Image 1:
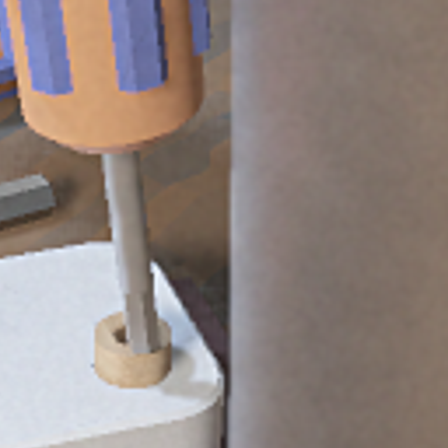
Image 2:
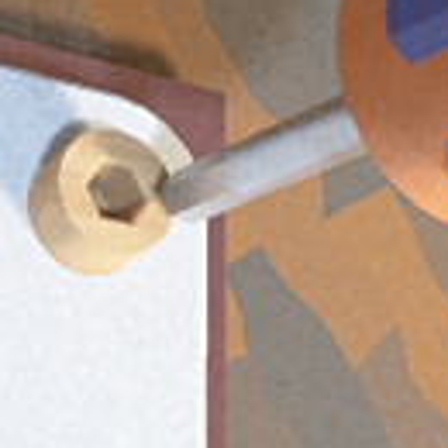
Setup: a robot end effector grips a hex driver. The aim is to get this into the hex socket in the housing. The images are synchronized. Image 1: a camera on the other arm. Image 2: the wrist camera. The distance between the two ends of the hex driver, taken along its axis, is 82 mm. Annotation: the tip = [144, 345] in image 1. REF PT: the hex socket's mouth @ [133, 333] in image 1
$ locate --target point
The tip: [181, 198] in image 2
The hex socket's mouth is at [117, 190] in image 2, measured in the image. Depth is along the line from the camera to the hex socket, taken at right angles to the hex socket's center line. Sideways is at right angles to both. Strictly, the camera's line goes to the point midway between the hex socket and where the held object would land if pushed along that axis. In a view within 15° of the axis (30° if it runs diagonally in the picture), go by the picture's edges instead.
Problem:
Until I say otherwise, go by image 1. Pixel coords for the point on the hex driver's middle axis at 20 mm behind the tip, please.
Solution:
[128, 218]
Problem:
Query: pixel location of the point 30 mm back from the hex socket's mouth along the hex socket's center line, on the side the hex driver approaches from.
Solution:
[136, 134]
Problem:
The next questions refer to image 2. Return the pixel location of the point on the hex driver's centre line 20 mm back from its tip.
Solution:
[323, 136]
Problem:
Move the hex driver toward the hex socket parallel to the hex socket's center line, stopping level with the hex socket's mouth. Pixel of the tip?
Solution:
[172, 204]
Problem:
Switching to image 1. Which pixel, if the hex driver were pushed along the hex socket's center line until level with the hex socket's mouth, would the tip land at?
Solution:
[143, 354]
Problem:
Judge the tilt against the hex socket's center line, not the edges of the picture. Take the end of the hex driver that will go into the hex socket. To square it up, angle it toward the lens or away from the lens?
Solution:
Toward the lens
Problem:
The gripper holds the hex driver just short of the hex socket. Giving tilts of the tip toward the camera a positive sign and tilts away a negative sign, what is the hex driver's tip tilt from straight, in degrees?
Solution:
-2°
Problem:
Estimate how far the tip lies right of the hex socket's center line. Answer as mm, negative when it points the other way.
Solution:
1.5
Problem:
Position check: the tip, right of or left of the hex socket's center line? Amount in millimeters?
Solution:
1.5 mm right
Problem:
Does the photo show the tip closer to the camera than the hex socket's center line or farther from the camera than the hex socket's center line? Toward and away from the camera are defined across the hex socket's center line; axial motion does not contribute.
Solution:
Closer
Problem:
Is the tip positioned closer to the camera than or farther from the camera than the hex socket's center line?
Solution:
Closer
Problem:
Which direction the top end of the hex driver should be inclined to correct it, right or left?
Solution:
It should be inclined to the right.
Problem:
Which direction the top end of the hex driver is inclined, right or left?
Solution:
It is inclined to the left.
